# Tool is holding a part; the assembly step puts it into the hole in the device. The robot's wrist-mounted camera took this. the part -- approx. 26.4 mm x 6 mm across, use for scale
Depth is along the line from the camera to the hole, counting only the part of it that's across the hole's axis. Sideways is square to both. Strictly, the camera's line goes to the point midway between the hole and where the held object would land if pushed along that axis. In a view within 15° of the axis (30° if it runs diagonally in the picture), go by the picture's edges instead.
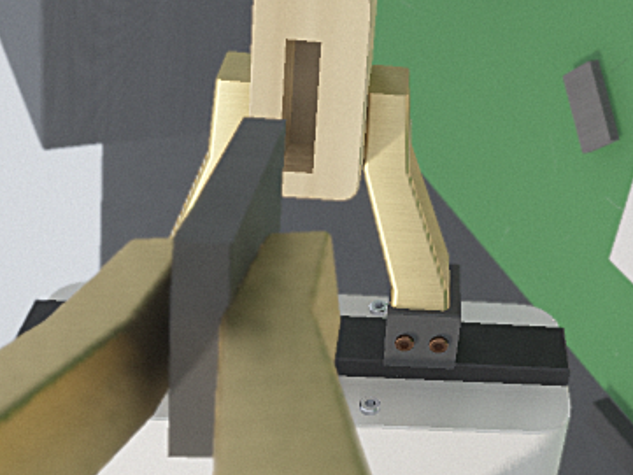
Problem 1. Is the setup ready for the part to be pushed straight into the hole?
Yes. It's lined up and straight, so guide it straight in.
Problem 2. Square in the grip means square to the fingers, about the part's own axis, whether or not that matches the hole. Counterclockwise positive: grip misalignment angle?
-9°
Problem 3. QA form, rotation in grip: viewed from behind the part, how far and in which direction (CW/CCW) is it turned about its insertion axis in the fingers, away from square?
9° CW
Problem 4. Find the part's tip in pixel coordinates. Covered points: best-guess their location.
(261, 201)
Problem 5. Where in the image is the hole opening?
(299, 107)
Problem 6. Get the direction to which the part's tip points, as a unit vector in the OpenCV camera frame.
[-0.12, -0.28, 0.95]
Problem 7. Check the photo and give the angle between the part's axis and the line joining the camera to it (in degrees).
23
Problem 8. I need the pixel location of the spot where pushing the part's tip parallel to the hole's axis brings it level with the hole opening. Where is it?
(299, 107)
